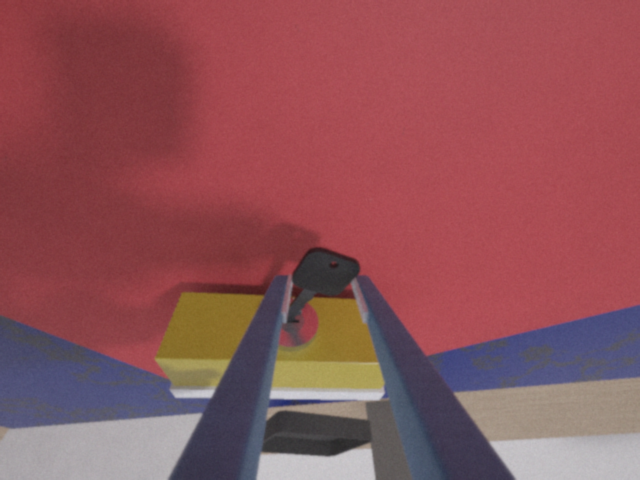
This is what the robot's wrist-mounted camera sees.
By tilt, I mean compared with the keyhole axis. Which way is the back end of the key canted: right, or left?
It's canted right.

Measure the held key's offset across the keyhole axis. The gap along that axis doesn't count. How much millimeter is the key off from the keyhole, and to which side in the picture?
1.7 mm to the left

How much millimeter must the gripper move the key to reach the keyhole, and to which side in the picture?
1.7 mm to the right

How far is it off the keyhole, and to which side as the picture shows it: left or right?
1.7 mm to the left
